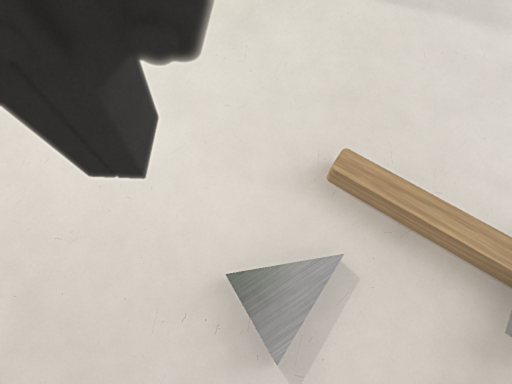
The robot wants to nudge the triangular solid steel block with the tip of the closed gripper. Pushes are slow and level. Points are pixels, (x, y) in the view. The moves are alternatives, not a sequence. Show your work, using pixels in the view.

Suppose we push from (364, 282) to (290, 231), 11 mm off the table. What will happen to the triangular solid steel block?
Center of mass: (282, 295)
Looking along the push, its line passes 41 mm right of the center of mass.
Pushing on the right turns it counterclockwise.
Answer: It slides, and turns counterclockwise by about 50° (seen from above).

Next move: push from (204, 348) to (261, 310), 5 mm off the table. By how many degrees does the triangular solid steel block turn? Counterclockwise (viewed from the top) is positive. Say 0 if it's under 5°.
Center of mass: (282, 295)
The line of the push goes through the center of mass.
That leaves almost no lever to turn it.
Answer: 0
